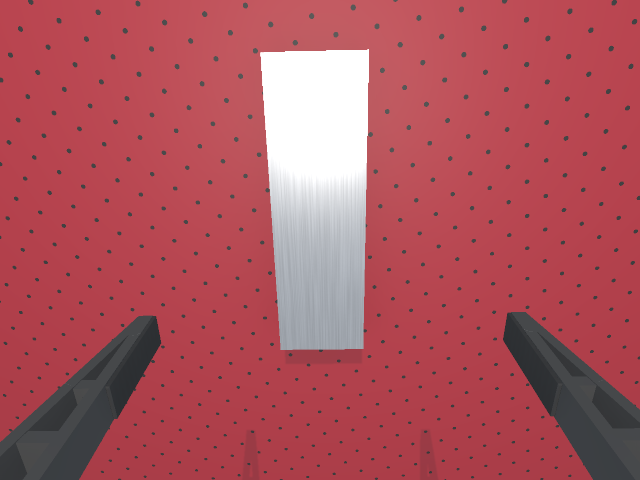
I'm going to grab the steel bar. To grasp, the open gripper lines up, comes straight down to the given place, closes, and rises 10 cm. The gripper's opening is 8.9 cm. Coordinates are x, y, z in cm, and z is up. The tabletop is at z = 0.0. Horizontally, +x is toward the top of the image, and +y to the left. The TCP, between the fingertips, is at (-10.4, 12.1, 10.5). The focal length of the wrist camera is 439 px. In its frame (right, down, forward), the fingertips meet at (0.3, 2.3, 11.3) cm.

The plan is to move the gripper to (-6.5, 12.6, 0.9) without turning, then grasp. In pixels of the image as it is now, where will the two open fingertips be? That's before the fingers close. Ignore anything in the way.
(213, 124) and (422, 120)

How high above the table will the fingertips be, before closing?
0.9 cm

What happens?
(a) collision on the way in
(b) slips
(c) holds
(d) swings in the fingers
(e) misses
d
